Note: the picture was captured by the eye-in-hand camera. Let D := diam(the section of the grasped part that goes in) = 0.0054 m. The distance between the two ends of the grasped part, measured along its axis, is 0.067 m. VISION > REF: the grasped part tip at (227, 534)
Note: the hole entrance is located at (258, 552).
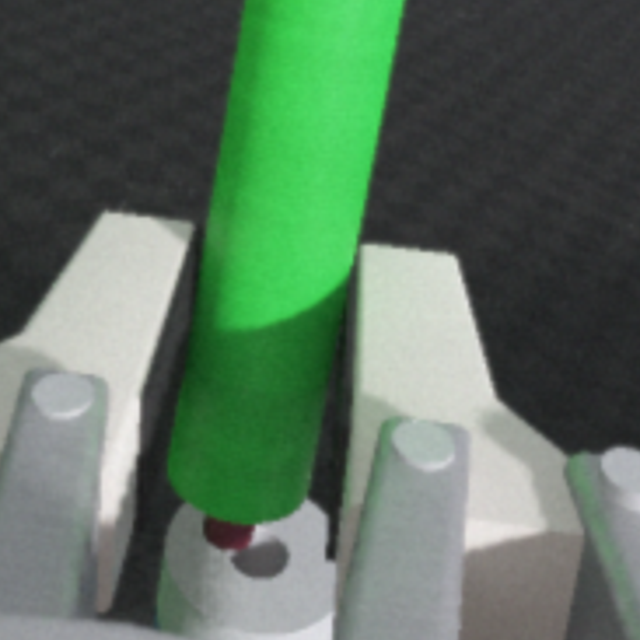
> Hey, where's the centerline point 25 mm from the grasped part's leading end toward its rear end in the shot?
(267, 314)
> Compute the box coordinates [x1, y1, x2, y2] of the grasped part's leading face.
[202, 516, 252, 552]
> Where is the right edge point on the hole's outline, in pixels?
(287, 558)
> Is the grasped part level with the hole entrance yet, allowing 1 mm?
Yes
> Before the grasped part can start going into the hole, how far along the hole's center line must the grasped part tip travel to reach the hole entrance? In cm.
0.05 cm
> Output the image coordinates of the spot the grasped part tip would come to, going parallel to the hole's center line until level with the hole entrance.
(226, 537)
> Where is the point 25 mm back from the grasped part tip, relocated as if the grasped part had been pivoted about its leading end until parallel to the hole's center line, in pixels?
(262, 334)
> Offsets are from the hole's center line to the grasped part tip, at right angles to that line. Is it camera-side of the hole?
No.
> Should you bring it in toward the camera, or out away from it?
In toward the camera
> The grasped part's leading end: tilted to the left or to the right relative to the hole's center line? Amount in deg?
0.2° left
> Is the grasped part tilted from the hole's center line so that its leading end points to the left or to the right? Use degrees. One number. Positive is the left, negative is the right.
0.2
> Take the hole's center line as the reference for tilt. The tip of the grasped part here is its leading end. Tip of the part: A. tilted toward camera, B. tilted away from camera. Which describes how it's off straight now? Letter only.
A
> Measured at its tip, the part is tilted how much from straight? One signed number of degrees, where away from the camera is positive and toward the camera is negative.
-8.2°
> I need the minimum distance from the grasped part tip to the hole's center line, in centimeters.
0.36
